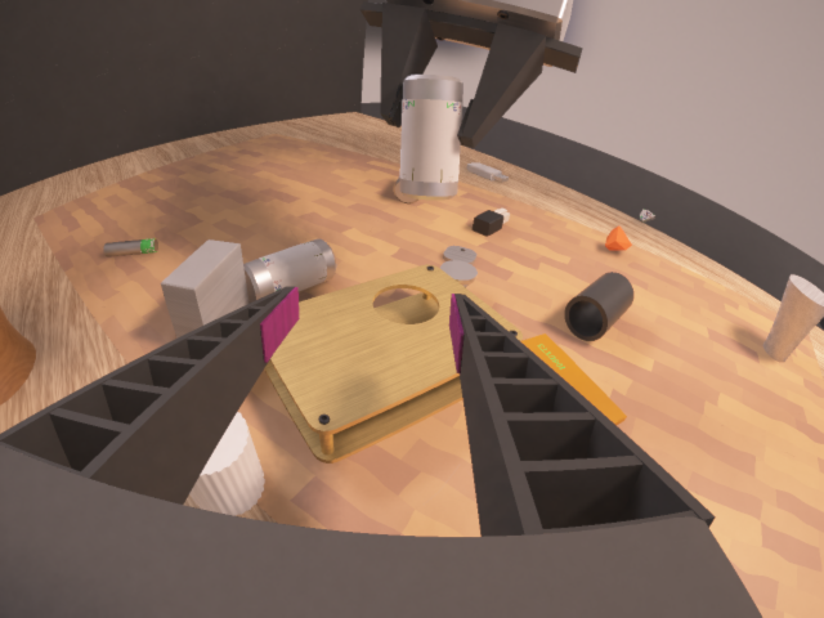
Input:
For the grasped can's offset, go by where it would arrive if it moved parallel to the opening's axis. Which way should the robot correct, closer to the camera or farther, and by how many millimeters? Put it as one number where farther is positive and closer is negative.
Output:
-10.5 mm
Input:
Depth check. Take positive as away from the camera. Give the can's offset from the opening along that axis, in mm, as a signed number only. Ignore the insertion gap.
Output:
+10.5
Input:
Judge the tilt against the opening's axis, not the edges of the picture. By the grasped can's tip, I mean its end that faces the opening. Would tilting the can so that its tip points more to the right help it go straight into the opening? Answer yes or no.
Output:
no
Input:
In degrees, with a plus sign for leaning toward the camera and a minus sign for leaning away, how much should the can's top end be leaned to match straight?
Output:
+11°
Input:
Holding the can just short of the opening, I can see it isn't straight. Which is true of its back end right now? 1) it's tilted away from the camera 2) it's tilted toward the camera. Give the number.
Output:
1
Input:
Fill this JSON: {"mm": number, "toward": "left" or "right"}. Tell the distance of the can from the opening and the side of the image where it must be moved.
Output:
{"mm": 4.9, "toward": "left"}
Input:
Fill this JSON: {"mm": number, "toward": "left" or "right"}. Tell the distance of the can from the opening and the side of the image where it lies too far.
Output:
{"mm": 4.9, "toward": "right"}
